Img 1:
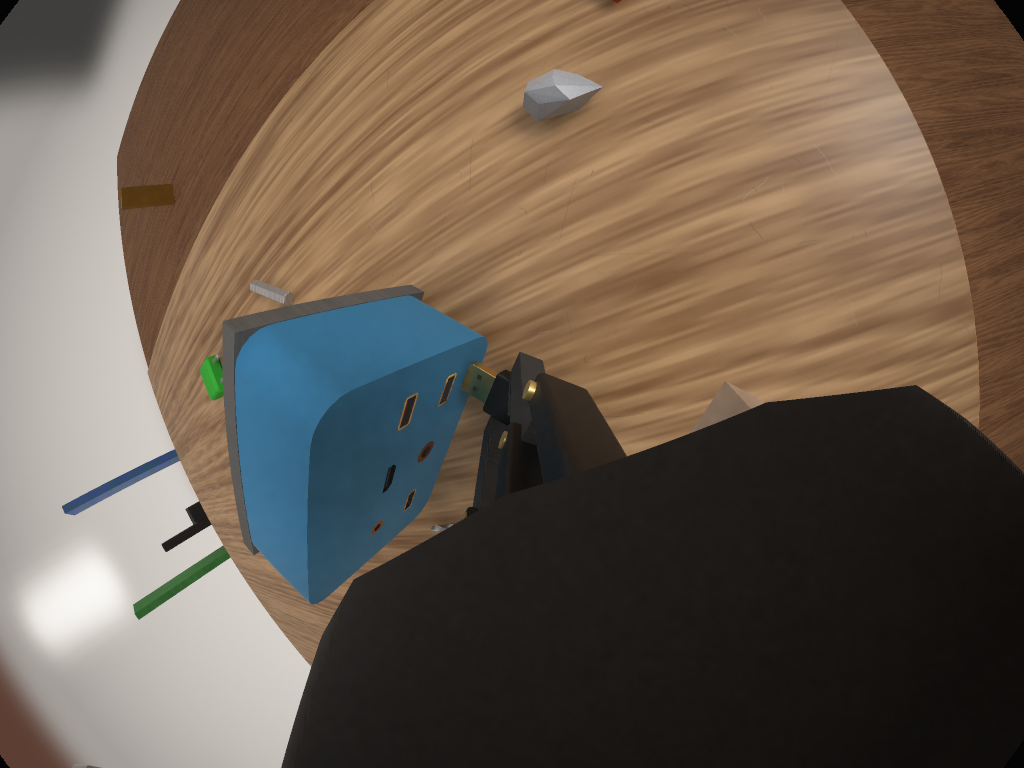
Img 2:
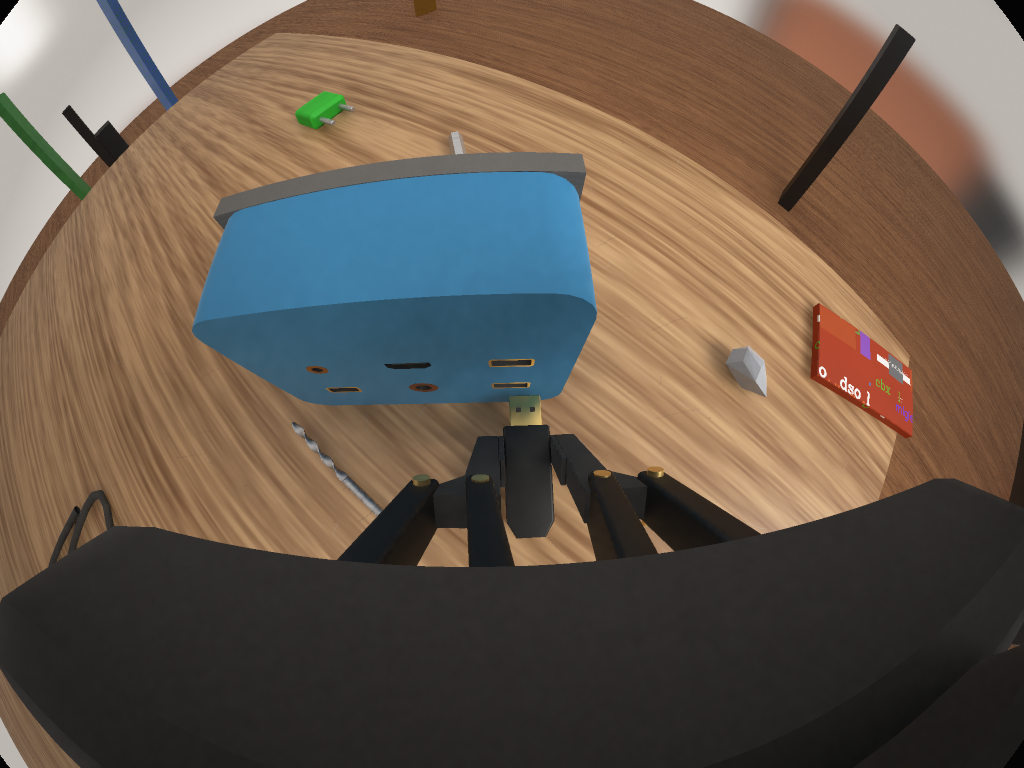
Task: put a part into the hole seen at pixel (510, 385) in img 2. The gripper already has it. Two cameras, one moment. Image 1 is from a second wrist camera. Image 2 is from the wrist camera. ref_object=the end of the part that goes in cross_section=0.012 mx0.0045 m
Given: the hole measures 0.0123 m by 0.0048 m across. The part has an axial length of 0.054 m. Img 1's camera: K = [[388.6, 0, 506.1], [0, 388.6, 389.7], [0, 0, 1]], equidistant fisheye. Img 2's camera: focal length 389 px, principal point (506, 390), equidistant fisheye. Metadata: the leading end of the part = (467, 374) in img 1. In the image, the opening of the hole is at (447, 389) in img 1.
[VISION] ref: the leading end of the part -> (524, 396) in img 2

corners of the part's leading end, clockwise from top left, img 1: (470, 362), (475, 359), (466, 385), (460, 388)
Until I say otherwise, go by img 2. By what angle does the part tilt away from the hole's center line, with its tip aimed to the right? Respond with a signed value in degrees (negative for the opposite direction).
-1
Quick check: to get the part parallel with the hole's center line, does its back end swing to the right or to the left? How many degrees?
1 degree left
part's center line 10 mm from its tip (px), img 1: (489, 387)
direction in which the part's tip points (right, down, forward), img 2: [-0.04, -0.96, 0.28]
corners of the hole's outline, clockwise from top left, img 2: (493, 383), (527, 383), (527, 386), (494, 387)
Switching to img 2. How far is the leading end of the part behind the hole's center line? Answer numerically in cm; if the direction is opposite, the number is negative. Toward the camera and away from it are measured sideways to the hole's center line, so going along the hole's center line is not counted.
0.93
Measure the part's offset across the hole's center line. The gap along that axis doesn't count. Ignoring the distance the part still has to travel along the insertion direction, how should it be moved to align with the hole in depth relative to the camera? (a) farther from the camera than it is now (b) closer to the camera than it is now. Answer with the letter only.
b
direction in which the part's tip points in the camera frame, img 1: [-0.84, -0.50, 0.24]
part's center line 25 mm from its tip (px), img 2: (527, 460)
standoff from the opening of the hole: 0.20 cm
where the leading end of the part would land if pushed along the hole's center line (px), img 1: (463, 371)
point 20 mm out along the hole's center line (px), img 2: (512, 439)
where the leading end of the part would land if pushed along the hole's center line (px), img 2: (524, 391)
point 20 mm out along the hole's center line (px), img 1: (490, 417)
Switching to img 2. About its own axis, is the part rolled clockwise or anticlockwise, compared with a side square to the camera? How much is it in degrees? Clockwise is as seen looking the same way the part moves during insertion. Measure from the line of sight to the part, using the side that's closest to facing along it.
4 degrees clockwise
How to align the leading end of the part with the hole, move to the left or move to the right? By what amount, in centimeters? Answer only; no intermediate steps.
0.50 cm left
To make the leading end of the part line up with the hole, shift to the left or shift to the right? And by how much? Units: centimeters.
0.50 cm left
